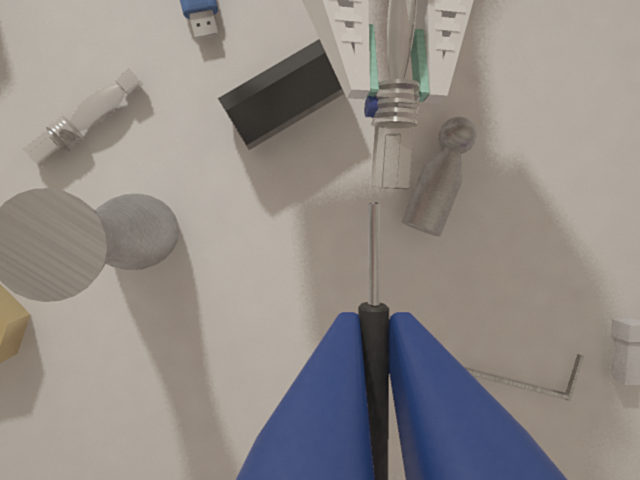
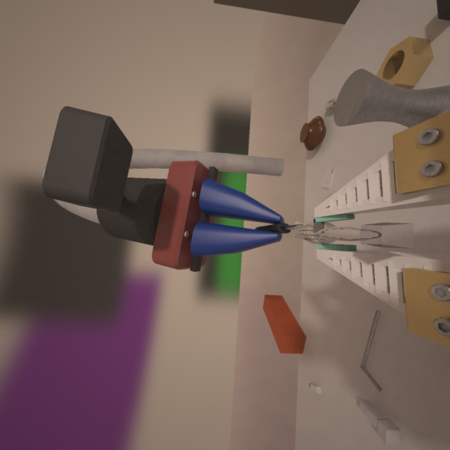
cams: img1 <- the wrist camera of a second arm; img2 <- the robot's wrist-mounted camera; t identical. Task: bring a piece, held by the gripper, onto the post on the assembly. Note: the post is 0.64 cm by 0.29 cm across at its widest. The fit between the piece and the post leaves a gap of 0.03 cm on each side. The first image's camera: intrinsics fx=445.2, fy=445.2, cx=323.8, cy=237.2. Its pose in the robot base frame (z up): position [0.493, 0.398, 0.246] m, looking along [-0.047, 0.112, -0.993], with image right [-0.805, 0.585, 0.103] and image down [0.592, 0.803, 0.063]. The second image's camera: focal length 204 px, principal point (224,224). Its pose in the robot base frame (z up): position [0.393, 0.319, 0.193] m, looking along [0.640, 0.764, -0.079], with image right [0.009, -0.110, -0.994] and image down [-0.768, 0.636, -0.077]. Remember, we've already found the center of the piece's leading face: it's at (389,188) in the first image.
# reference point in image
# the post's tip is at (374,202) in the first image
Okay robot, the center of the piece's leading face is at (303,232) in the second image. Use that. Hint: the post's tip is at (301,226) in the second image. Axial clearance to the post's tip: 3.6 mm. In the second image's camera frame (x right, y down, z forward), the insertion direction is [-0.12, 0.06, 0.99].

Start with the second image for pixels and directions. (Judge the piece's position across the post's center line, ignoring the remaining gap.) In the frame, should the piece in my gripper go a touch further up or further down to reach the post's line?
up
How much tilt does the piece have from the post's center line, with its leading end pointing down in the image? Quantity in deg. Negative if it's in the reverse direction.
-1.4
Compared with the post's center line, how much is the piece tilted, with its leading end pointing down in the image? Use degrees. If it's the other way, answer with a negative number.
-1.4
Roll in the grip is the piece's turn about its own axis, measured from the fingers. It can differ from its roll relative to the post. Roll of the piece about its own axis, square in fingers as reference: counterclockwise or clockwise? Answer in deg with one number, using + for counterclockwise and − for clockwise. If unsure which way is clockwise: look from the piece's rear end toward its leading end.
-3.7
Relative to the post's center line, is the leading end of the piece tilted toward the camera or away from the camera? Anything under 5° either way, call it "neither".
away
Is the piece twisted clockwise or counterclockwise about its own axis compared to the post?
counterclockwise
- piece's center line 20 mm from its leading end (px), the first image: (395,105)
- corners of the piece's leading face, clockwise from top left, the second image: (294,226), (312,226), (312,238), (294,238)
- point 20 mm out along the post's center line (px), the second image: (320,224)
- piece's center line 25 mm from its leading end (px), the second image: (324,233)
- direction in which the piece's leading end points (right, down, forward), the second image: [0.00, 0.02, 1.00]
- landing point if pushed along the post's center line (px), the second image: (300,232)
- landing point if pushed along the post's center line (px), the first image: (389,202)
